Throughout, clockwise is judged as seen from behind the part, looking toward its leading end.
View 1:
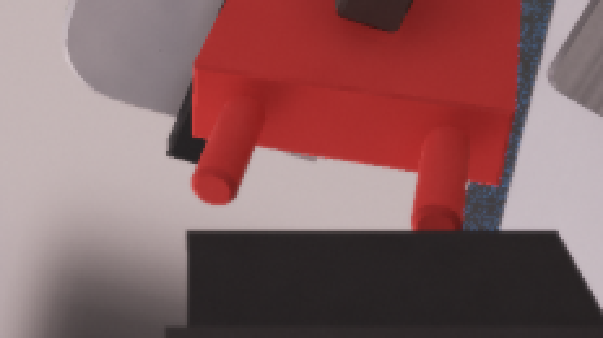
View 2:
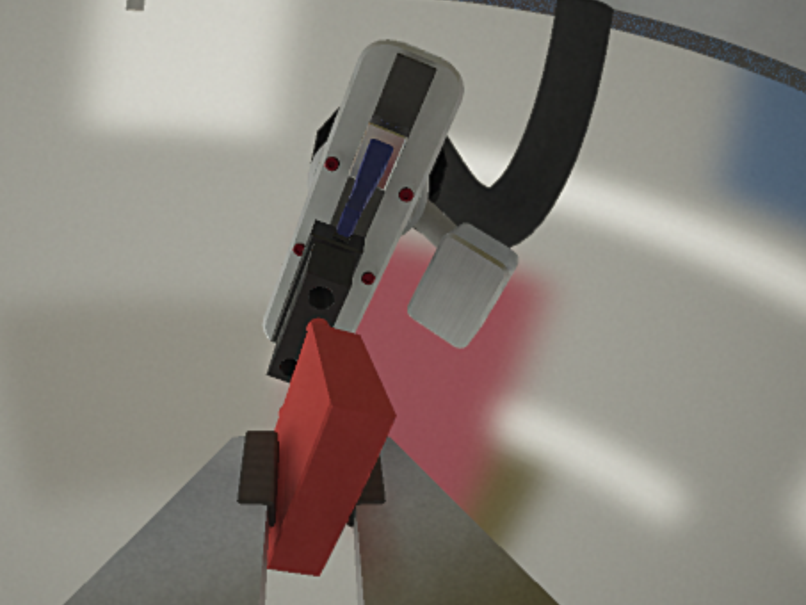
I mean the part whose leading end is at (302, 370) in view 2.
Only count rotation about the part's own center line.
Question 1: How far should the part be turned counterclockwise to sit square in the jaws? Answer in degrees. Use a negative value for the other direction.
18
